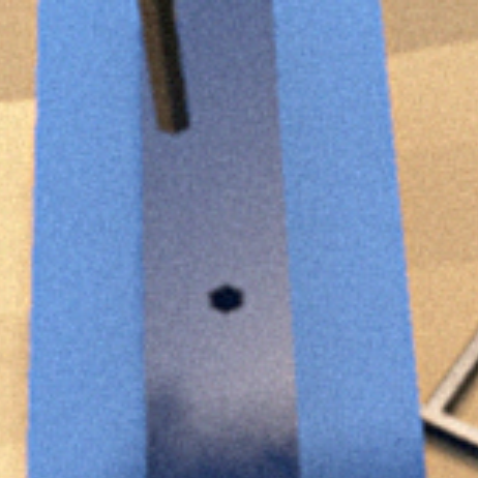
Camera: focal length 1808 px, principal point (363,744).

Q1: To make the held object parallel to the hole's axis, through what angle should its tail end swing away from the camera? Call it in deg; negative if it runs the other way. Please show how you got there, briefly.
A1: If it were straight, the held object would be seen about 46° from end-on
It's seen about 47° from end-on
Its tail end leans 47 - 46 = 1° away from the camera, so its tip points toward the camera
Final answer: -1

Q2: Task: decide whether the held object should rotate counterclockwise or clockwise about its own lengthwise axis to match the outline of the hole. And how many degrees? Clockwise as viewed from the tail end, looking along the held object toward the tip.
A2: Hard to tell from this view: probably between 20° clockwise and 8° counterclockwise. A closer look or another angle would help.

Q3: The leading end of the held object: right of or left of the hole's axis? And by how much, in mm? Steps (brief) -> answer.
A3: Tip at (174,124), hole at (226,299)
Gap along the axis ≈ 26.2 mm
Pushed straight in, it lands at (196,297)
Its miss has a component of 29.7 px left
Scale that way ≈ 8.7 px/mm
Offset = 29.7 / 8.7 = 3.4 mm
Final answer: left, 3.4 mm

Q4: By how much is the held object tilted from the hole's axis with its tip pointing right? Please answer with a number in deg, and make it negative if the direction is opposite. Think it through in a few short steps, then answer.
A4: Tip at (174,124)
10 mm back along its center line: (162,45)
If it were straight, that would be at (164,45)
The difference has a component of 1.8 px left
At about 10.3 px/mm, that's 1.8 / 10.3 = 0.2 mm
Its tail end leans asin(0.2 / 10) = 1° that way, so its tip points right
Final answer: 1

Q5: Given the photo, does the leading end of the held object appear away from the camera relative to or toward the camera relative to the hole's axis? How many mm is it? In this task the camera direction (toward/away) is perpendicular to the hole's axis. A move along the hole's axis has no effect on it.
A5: away, 0.7 mm
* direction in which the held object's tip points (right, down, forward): [0.02, 0.46, 0.89]
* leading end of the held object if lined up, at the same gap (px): (208,125)
